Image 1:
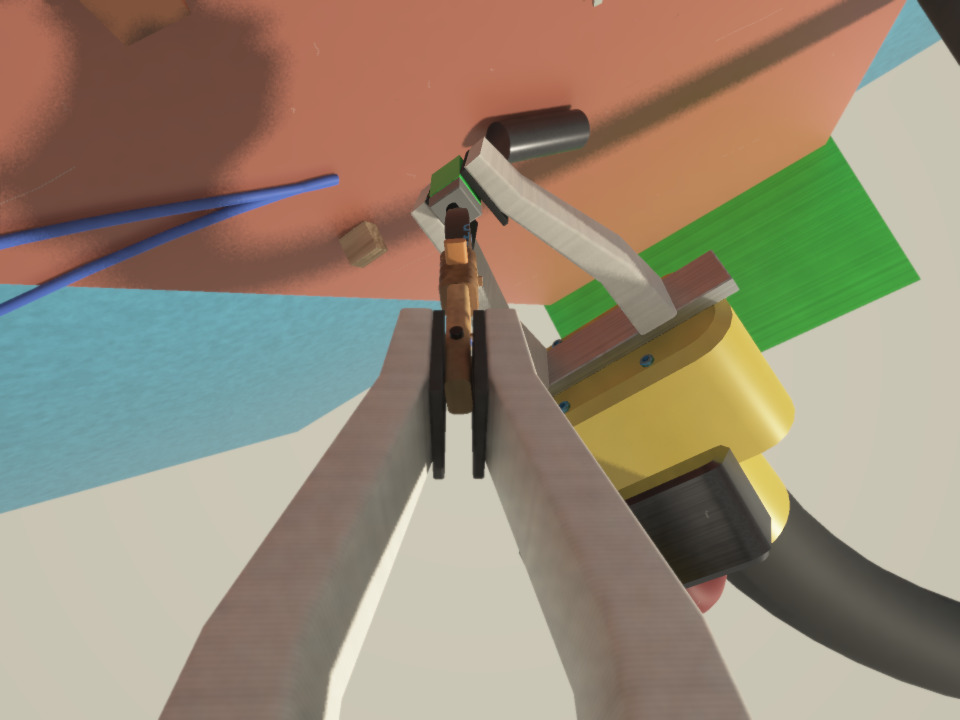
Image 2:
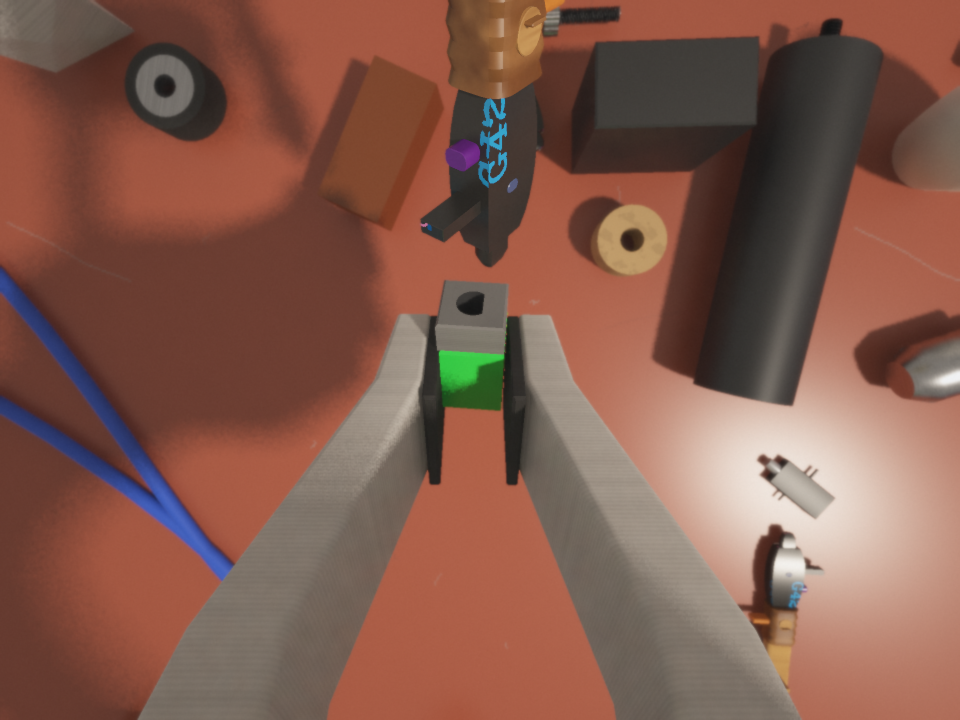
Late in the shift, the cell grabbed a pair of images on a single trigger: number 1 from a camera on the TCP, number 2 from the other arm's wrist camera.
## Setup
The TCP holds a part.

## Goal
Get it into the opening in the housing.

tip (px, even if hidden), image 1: (459, 213)
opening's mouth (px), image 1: (455, 211)
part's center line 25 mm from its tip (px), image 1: (459, 260)
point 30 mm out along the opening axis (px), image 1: (454, 266)
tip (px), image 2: (491, 260)
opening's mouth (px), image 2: (473, 303)
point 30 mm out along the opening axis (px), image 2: (470, 129)
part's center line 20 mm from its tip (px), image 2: (494, 139)
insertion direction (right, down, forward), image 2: [0.00, 0.64, 0.77]
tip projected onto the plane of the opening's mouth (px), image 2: (491, 295)
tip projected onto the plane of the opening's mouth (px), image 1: (459, 200)
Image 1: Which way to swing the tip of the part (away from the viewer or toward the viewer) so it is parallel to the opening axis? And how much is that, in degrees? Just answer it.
0 degrees
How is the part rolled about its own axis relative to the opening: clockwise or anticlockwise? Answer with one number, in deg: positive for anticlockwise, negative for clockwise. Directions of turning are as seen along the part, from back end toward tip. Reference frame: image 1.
-31
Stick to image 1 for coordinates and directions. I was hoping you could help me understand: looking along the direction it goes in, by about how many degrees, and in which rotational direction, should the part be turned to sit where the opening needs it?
31° counterclockwise
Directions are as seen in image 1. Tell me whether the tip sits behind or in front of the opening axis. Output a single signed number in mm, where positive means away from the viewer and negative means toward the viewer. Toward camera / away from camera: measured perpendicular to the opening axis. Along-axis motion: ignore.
-3
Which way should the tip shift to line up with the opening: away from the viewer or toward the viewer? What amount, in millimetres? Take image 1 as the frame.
3 mm away
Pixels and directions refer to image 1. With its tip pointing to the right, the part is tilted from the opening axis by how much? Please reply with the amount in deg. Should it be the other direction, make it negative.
0
